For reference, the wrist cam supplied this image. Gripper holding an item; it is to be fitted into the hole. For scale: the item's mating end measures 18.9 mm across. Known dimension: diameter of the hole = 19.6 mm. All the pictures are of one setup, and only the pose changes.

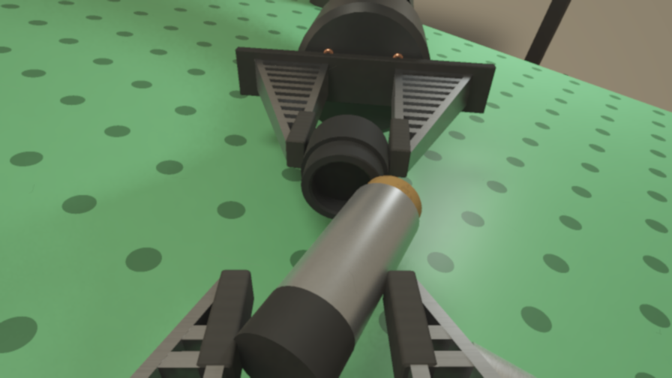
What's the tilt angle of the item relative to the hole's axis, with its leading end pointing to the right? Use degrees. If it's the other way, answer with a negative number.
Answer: 21
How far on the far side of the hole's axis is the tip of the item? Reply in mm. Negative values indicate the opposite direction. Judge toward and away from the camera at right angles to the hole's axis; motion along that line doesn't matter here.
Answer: 0.2
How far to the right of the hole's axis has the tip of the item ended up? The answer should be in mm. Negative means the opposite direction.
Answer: 16.3

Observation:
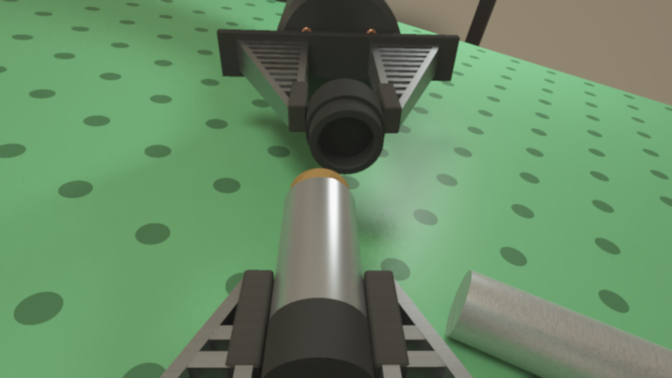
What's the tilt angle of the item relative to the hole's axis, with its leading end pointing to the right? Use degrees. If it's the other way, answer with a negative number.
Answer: 0
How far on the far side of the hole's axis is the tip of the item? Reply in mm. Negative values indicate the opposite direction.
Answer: 4.6
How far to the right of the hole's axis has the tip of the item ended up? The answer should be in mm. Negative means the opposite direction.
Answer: -9.5
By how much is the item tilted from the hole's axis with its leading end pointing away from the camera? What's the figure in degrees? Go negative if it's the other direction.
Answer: 0

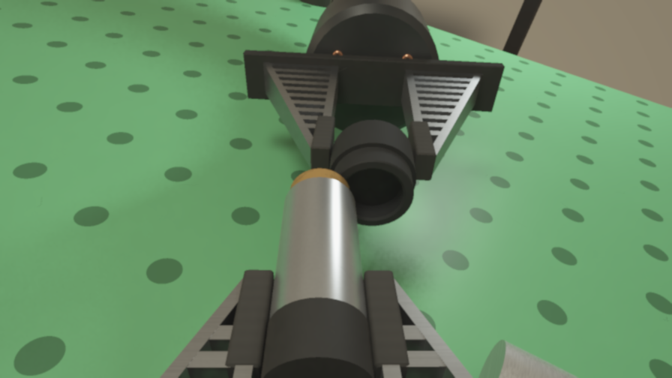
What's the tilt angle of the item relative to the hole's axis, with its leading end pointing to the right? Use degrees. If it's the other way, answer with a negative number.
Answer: -5
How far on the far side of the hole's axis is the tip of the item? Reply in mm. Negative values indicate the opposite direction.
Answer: -1.1
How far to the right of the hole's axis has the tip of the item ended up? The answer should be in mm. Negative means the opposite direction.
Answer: -16.6
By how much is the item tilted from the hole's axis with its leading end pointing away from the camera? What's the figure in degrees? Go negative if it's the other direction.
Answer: 1

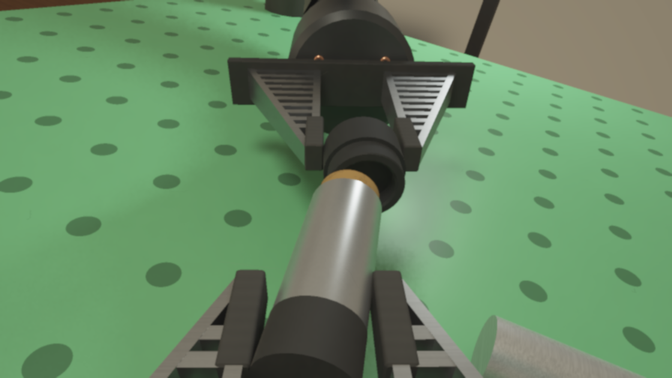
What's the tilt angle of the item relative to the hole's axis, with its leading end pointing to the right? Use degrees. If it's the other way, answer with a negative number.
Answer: 11
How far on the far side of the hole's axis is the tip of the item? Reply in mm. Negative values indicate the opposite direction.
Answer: -4.6
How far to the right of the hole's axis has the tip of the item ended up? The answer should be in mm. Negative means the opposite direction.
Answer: -5.8

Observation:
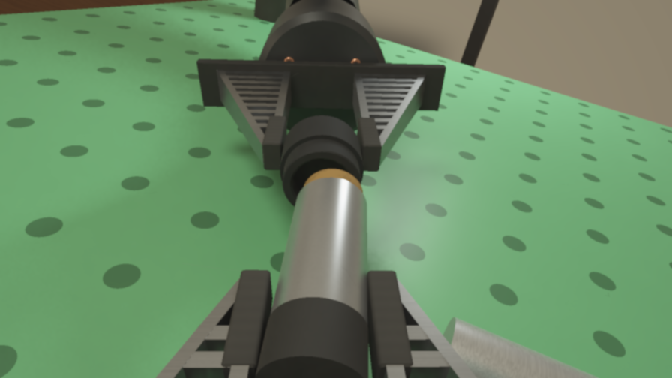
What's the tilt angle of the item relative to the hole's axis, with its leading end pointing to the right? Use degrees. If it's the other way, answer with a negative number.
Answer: 5
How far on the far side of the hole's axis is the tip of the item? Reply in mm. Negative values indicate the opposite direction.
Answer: -2.3
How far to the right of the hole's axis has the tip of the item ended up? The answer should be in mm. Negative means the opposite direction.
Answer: 3.6
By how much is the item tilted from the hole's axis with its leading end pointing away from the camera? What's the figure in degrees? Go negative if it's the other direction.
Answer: -1

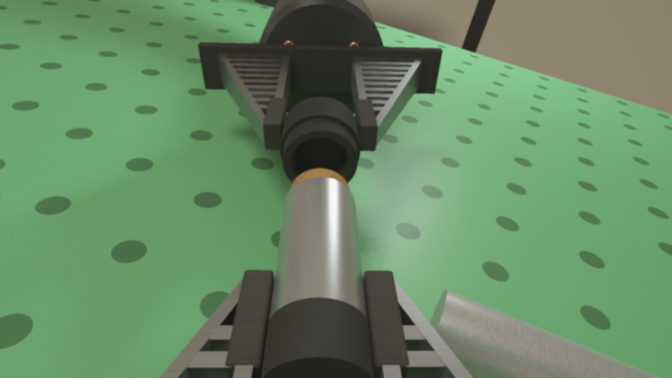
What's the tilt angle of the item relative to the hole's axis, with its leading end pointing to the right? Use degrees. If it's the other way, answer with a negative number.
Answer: 0
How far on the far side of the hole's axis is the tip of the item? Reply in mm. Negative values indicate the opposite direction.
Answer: 0.0
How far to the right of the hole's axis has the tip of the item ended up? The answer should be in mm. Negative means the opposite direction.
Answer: 0.0
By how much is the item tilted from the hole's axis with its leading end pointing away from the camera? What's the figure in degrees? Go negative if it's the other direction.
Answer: 0

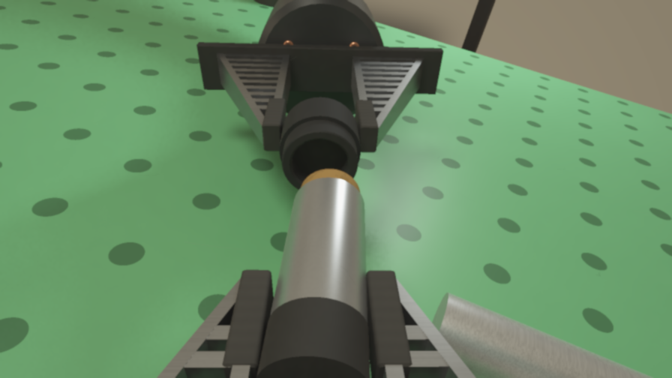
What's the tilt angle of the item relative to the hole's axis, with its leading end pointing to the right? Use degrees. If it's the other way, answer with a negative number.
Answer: 4
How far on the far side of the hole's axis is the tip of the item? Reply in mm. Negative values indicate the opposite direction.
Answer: 0.7
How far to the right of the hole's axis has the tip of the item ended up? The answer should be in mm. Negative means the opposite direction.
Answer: 3.3
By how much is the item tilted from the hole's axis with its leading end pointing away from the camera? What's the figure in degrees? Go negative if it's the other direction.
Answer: 0

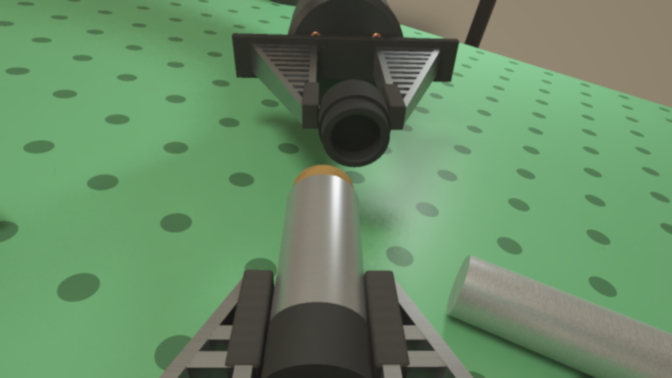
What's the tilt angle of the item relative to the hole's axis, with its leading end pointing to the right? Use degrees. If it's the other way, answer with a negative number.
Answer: 1
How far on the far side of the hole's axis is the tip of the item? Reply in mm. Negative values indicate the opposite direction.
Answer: -2.8
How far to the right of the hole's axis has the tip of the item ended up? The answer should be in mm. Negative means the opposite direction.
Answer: -12.5
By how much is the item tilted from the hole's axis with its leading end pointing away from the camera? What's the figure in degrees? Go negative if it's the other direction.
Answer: -2
